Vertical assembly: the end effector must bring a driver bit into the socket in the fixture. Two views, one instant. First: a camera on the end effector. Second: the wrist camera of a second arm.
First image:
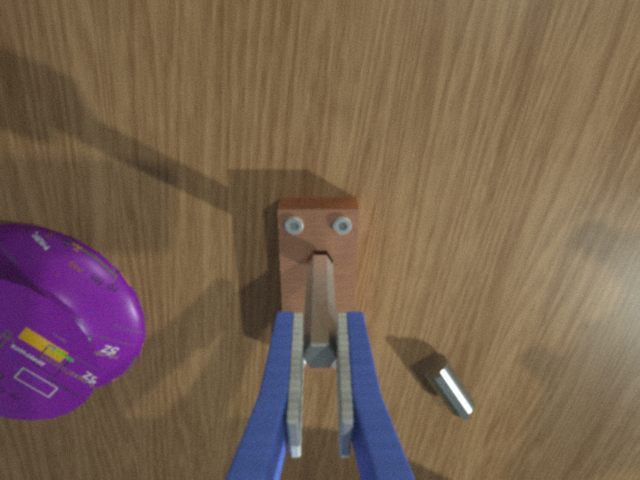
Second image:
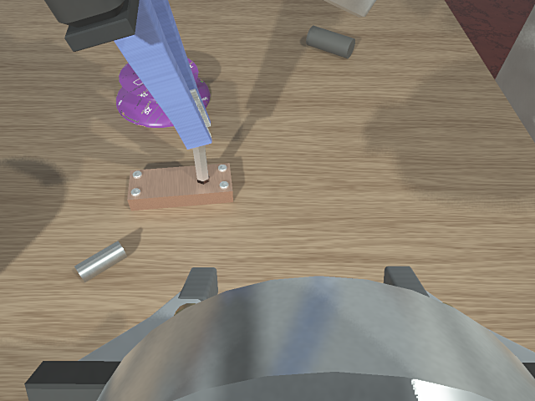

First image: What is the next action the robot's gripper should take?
It's lined up and straight, so push it straight in.
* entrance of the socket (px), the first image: (319, 260)
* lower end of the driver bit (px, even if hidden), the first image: (320, 264)
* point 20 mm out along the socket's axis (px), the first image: (319, 291)
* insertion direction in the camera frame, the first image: [0.00, -0.42, 0.91]
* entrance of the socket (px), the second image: (203, 179)
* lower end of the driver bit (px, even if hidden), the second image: (202, 177)
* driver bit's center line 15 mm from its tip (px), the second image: (200, 162)
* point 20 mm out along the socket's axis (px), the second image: (200, 159)
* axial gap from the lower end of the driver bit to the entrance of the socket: 2.4 mm
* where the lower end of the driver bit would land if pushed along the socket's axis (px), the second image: (203, 179)
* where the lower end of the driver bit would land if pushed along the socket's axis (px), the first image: (320, 261)

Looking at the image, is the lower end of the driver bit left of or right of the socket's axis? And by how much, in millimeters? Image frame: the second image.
0.1 mm left
